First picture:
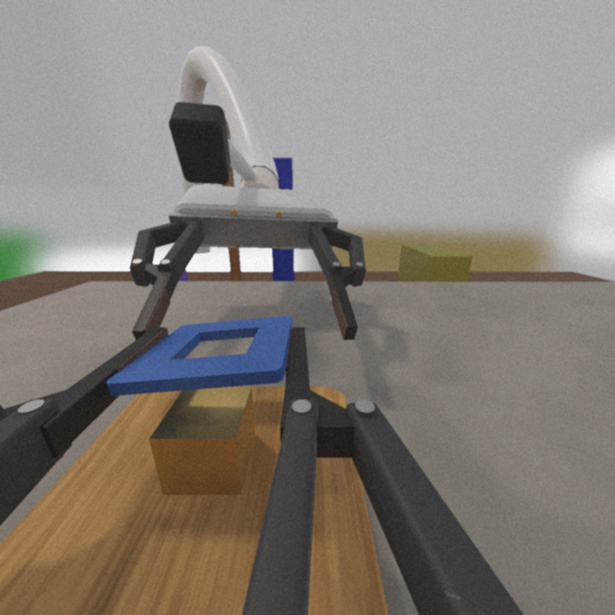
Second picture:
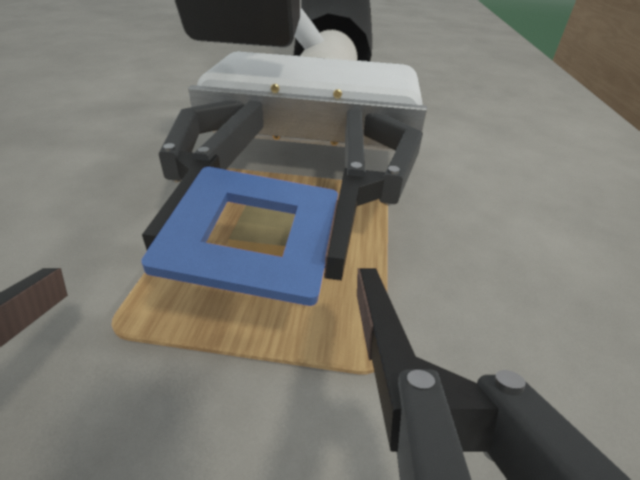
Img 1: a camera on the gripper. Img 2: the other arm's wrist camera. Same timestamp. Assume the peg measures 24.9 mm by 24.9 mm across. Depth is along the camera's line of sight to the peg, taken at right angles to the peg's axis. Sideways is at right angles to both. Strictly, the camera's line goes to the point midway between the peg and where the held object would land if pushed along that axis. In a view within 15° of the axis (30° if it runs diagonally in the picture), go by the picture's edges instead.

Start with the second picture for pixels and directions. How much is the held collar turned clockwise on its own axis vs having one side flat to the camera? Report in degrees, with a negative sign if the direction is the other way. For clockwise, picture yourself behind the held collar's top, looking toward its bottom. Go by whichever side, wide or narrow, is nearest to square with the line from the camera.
16

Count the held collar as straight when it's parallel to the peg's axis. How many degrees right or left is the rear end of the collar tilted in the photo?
4° right.

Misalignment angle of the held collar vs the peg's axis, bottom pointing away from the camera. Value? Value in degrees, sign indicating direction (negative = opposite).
6

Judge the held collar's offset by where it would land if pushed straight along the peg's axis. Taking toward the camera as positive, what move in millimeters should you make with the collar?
-18.5 mm

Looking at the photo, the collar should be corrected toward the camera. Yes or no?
No
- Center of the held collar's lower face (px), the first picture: (221, 352)
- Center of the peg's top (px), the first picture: (206, 409)
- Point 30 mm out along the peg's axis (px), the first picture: (194, 326)
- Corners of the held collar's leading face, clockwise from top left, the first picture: (106, 397), (184, 333), (293, 323), (283, 383)
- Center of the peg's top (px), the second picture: (268, 223)
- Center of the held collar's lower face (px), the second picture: (252, 231)
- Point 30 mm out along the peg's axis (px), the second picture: (264, 154)
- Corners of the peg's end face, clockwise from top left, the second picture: (247, 203), (304, 209), (293, 247), (228, 239)
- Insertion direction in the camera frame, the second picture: [-0.04, 0.78, 0.63]
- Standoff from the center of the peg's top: 10.7 mm
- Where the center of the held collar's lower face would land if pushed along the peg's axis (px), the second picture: (254, 255)
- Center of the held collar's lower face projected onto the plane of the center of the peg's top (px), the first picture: (224, 375)

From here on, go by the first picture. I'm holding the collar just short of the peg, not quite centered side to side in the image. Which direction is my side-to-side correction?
Leftward.

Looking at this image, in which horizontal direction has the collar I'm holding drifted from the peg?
To the right.
